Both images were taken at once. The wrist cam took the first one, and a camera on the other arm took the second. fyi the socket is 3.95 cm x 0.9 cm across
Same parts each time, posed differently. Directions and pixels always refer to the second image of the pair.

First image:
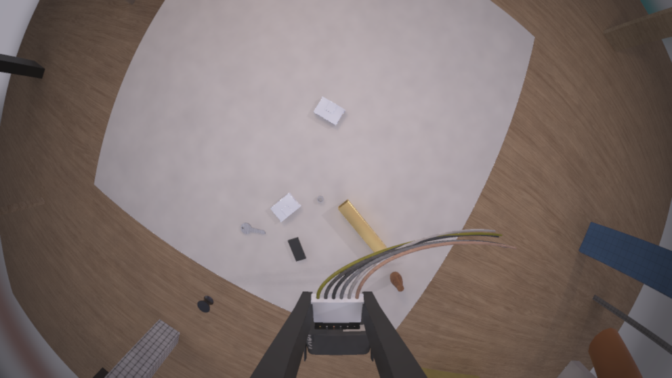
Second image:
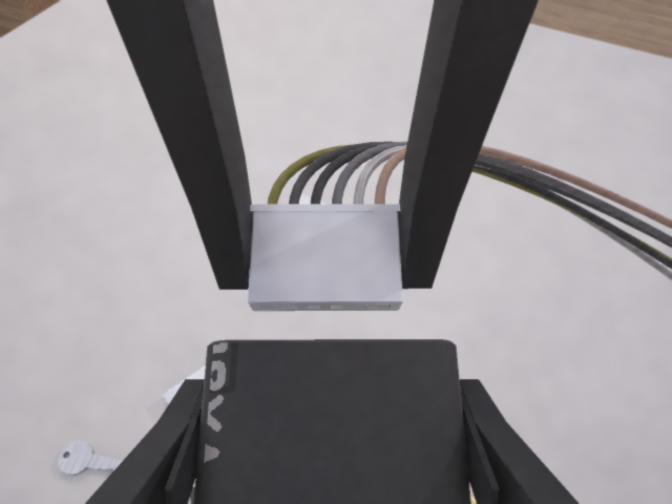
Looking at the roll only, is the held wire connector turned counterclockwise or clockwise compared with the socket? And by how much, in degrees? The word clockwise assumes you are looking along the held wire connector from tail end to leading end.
0°
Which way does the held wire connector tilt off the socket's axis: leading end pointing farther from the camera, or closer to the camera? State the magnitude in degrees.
0°
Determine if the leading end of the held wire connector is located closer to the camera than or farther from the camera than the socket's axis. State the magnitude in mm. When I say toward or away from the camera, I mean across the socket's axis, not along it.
0 mm
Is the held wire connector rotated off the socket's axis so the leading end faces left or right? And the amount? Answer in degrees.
0°

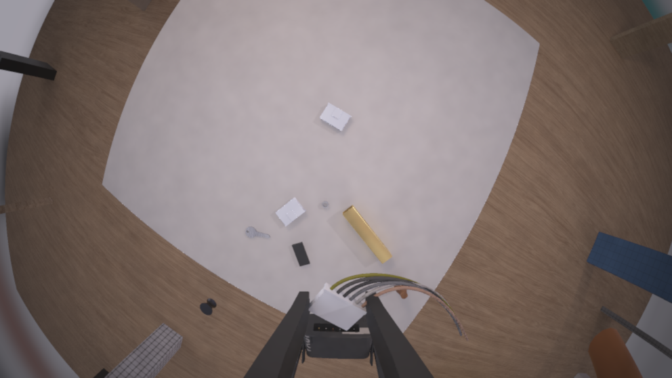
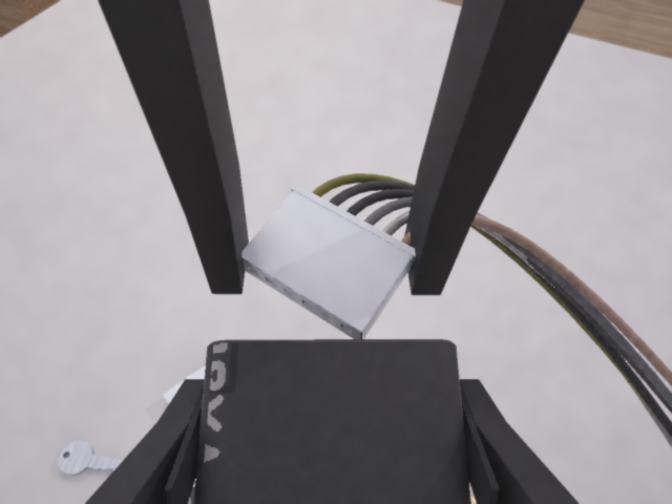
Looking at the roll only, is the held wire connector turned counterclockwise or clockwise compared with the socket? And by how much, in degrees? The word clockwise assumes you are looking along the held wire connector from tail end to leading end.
clockwise, 4°
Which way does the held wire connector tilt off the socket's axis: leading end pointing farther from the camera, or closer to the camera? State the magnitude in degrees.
closer, 5°
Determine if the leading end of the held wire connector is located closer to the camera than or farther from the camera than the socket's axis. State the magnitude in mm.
farther, 1 mm
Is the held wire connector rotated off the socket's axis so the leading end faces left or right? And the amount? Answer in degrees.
left, 34°

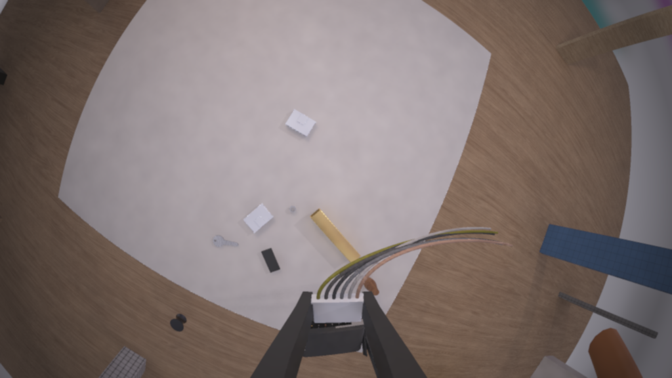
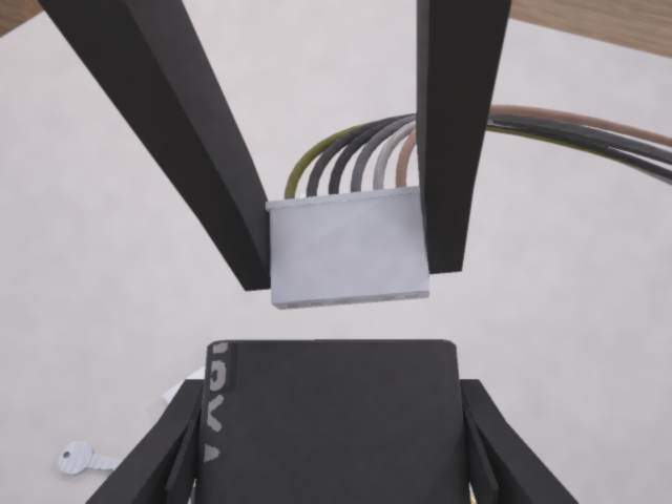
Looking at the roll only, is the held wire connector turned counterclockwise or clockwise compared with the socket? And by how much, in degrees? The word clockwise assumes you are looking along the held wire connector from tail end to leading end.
clockwise, 8°
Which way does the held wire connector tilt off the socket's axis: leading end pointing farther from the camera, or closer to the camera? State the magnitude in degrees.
farther, 4°
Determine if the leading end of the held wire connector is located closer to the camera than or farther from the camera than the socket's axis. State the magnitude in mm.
closer, 5 mm
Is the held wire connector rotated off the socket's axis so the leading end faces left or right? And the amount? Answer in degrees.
right, 3°
